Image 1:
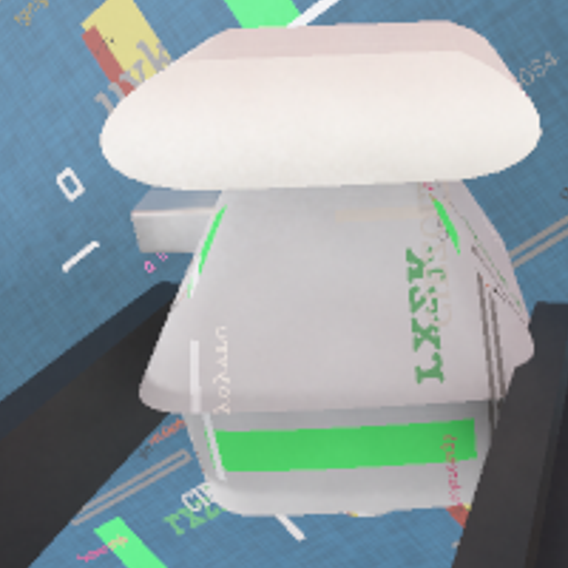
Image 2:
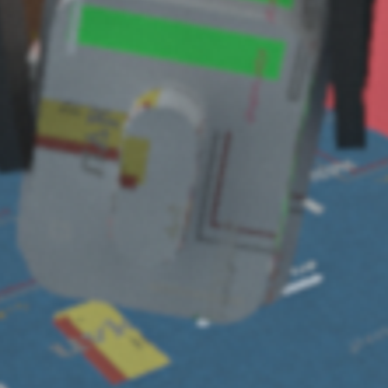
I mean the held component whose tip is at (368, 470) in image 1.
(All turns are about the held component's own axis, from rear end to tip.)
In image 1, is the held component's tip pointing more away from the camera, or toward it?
Away

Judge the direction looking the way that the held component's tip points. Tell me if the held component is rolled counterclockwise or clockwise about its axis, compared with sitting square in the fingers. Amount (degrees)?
Counterclockwise, 15.0°

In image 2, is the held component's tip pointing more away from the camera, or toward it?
Toward

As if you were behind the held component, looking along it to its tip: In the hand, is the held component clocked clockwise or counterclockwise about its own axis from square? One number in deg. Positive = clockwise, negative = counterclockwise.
-15.0

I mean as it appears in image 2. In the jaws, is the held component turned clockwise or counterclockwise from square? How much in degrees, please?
Clockwise, 15.0°

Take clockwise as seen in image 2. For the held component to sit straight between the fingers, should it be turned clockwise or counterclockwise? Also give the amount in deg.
Counterclockwise, 15.0°
